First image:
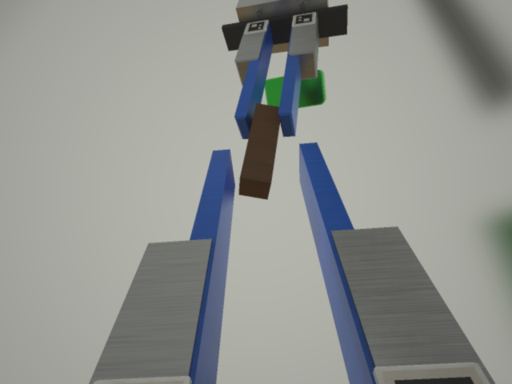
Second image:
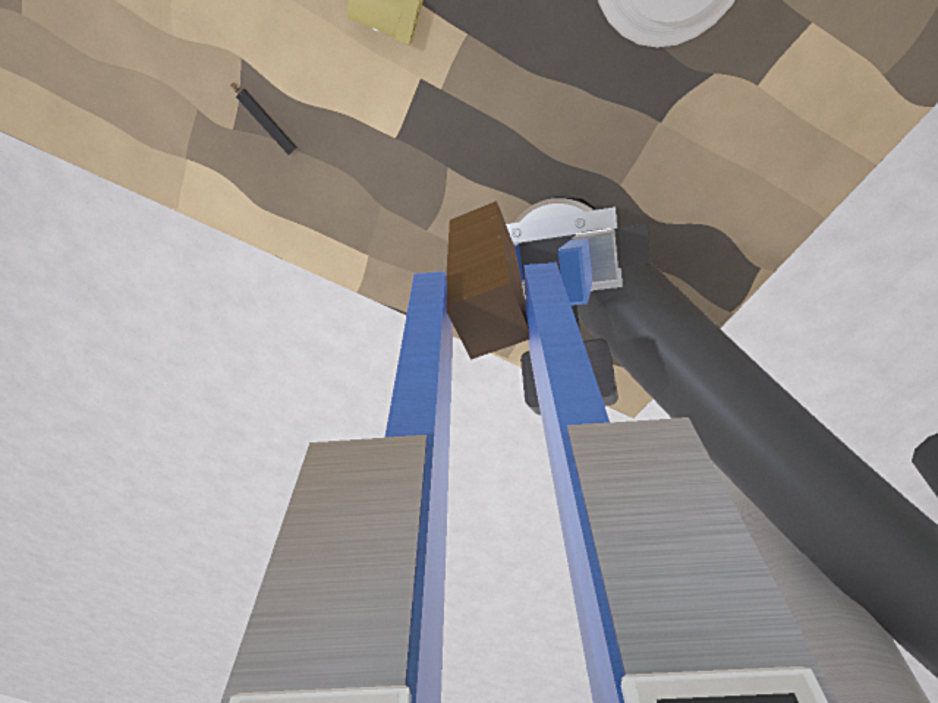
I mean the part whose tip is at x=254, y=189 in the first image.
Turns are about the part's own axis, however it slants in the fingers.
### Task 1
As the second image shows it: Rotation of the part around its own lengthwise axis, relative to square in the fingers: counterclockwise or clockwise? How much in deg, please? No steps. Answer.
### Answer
Counterclockwise, 17.8 deg
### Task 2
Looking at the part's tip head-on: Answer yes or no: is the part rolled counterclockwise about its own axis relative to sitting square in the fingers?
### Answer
No
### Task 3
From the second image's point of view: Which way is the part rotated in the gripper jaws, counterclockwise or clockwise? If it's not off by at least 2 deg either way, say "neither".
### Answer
Counterclockwise
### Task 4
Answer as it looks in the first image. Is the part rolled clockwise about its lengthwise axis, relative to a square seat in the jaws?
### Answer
Yes
